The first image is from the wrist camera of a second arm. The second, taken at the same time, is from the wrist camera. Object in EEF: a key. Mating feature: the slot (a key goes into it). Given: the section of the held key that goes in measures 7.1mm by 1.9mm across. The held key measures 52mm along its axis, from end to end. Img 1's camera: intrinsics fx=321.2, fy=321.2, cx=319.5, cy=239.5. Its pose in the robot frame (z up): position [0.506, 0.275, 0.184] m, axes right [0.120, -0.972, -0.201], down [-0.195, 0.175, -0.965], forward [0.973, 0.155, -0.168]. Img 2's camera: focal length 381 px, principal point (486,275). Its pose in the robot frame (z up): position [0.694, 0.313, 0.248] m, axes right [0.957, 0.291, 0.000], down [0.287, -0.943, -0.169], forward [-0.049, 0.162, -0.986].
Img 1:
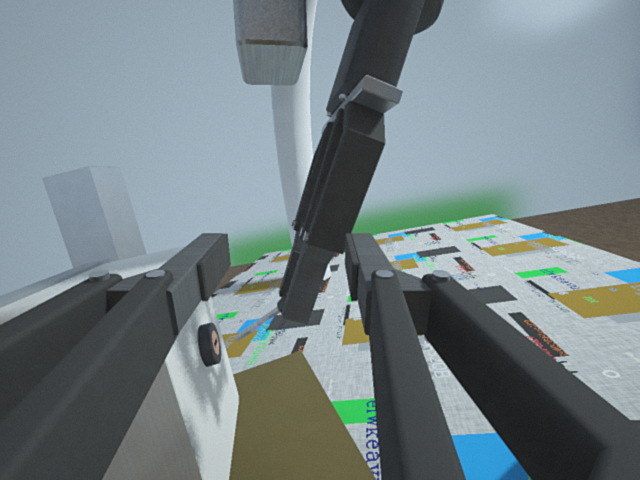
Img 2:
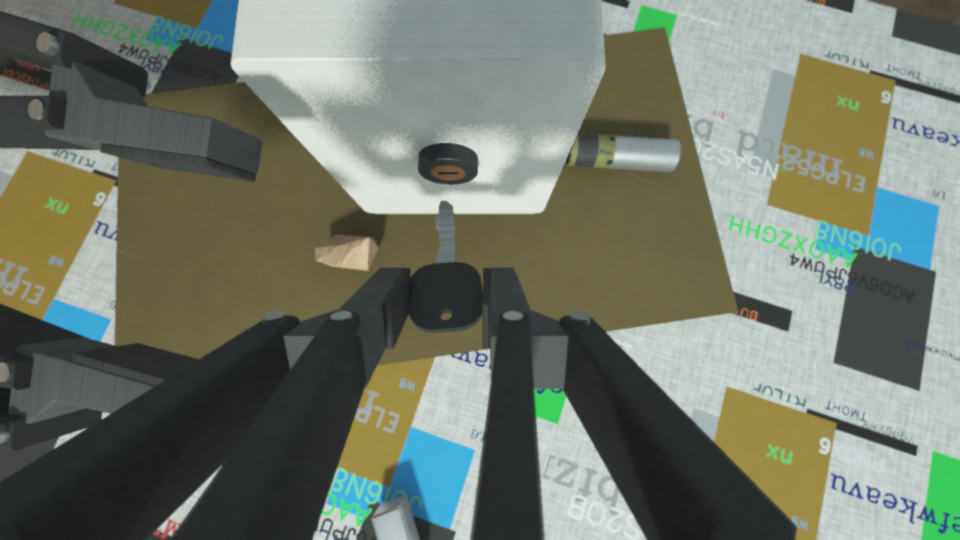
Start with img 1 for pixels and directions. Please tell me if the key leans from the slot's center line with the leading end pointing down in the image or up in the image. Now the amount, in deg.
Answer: Down, 21°

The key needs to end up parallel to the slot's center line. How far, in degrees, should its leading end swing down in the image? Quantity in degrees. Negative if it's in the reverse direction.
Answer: -21

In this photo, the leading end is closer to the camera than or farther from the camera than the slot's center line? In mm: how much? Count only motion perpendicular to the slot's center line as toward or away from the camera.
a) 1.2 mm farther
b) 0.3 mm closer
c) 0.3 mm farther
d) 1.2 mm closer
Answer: d

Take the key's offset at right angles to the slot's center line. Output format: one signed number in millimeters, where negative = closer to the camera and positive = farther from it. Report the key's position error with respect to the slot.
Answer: -1.2

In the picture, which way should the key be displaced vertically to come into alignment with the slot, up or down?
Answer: Up

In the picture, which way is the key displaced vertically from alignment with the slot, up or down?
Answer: Down

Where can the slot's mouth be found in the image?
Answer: (215,342)

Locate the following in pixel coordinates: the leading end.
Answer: (236,339)

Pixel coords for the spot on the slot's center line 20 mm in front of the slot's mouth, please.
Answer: (251,333)

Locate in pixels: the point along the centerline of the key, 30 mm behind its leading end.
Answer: (281,307)

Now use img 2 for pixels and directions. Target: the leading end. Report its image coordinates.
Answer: (443,202)

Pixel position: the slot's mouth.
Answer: (448,173)

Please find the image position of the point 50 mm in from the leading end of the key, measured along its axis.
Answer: (446,323)

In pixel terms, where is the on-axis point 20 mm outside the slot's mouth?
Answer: (447,223)

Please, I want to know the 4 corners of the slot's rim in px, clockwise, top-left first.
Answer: (437,171), (458,171), (458,174), (438,174)

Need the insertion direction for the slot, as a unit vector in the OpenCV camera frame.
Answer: [0.00, -0.99, 0.17]

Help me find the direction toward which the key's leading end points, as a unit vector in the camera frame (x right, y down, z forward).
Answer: [-0.07, -0.86, 0.51]

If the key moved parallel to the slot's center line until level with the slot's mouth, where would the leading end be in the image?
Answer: (444,173)

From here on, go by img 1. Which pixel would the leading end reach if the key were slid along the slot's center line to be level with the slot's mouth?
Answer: (215,345)
